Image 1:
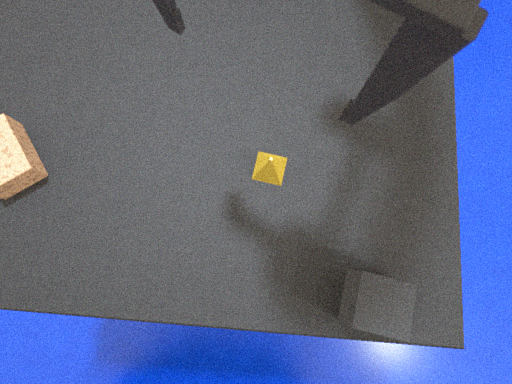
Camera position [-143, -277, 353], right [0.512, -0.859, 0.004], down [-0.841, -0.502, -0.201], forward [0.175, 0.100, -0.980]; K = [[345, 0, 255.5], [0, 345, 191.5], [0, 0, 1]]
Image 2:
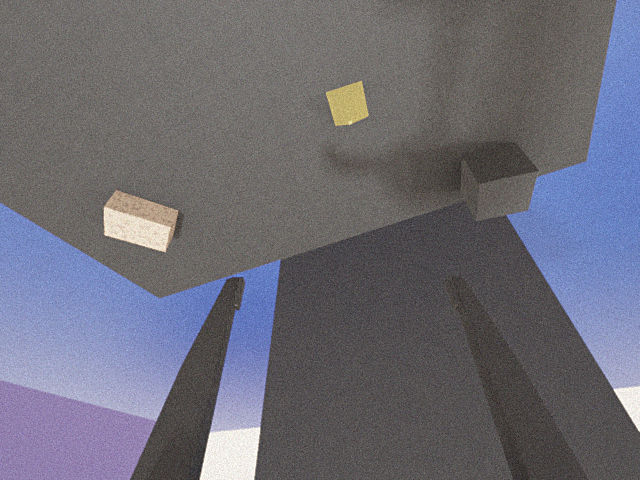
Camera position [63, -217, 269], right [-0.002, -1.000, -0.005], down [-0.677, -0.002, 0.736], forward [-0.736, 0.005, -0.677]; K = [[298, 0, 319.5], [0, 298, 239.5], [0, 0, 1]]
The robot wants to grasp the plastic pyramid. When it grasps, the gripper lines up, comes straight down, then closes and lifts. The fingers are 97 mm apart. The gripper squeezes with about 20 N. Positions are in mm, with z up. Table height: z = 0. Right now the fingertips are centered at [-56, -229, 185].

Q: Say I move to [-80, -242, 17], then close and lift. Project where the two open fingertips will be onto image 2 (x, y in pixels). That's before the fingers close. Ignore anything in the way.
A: [295, 144] and [400, 143]

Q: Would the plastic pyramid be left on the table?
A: Yes.

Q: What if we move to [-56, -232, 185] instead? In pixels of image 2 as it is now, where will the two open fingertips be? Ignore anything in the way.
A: [252, 279] and [452, 278]

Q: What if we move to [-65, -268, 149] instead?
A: [324, 237] and [489, 236]

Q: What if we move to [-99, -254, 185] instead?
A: [301, 321] and [465, 321]

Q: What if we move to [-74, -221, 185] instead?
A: [236, 298] and [420, 297]
